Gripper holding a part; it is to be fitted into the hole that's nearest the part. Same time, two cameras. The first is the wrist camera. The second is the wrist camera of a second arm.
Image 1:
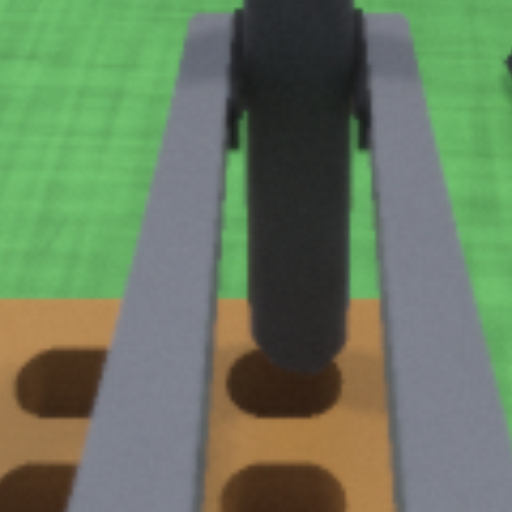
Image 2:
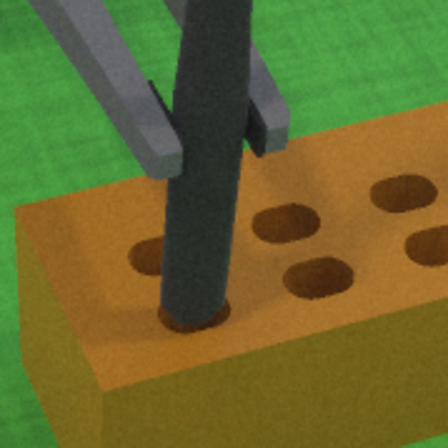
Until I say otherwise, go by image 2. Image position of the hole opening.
[194, 311]
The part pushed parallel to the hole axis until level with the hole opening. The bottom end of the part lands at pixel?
[190, 322]
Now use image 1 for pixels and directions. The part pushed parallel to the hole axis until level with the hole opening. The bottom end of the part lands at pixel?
[298, 365]
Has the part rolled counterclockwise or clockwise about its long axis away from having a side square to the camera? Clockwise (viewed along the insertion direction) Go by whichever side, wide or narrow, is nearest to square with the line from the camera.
Clockwise
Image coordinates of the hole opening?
[284, 381]
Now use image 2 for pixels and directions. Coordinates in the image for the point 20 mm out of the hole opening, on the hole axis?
[202, 223]
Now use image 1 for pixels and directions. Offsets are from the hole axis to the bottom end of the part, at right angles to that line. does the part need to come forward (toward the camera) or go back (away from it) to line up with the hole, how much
forward, 2.1 mm
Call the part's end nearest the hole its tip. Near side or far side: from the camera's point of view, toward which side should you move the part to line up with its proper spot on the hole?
Near side
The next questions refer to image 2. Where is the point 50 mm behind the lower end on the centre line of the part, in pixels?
[213, 69]
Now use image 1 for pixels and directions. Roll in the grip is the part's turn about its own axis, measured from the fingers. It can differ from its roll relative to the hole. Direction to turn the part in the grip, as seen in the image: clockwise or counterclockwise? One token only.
counterclockwise
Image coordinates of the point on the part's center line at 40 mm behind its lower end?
[298, 67]
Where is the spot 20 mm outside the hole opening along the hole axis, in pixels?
[283, 246]
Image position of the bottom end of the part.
[298, 355]
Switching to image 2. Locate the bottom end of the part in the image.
[191, 315]
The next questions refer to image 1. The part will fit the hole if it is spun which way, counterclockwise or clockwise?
counterclockwise
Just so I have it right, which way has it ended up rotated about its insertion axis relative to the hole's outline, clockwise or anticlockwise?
Clockwise
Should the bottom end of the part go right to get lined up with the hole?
No
